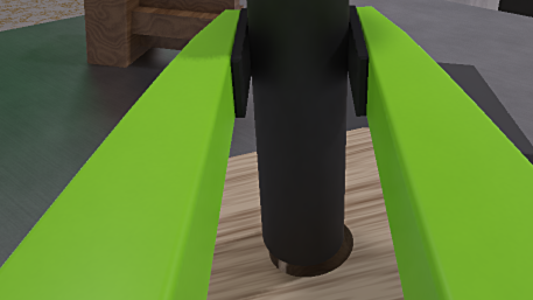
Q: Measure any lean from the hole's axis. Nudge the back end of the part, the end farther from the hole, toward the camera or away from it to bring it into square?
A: Away from it
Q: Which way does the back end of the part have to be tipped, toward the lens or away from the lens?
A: Away from the lens
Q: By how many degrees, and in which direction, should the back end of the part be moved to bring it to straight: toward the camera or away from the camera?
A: 8.5°, away from the camera
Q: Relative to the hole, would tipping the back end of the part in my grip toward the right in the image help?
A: No
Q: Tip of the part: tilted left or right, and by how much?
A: Left by 7.6°
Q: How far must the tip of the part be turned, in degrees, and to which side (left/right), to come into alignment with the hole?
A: 7.6 degrees, right
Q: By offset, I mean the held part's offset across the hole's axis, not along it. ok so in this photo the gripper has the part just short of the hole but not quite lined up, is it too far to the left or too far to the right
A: too far to the left
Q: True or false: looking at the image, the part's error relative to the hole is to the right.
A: False
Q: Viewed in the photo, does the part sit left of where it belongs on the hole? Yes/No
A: Yes
